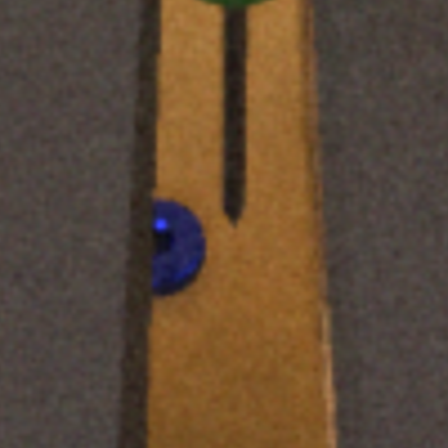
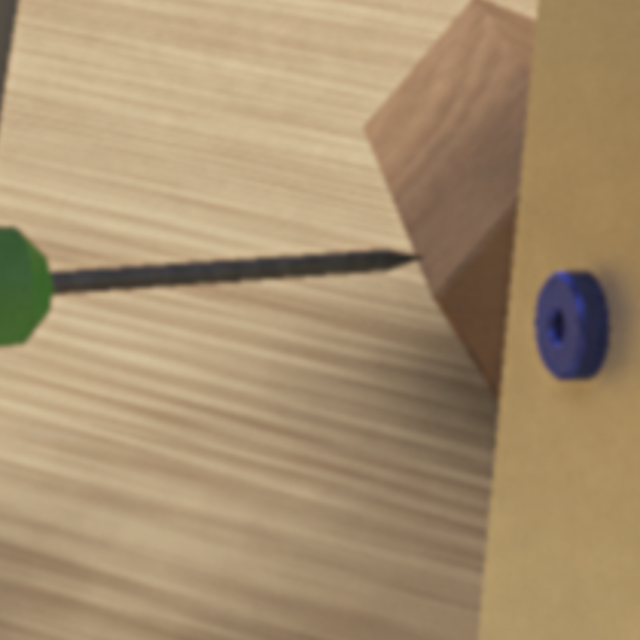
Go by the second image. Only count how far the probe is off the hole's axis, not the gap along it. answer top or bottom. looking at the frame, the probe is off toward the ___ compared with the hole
top
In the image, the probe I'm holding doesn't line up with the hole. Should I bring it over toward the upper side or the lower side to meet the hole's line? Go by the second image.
lower
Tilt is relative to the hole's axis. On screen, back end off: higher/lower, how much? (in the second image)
Lower, 2.0°
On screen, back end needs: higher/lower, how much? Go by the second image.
Higher, 2.0°
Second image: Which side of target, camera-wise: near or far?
Far.
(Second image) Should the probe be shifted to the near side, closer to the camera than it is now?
Yes
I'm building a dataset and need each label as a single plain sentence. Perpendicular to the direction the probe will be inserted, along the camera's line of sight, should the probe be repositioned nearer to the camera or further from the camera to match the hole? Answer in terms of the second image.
It should be repositioned nearer to the camera.
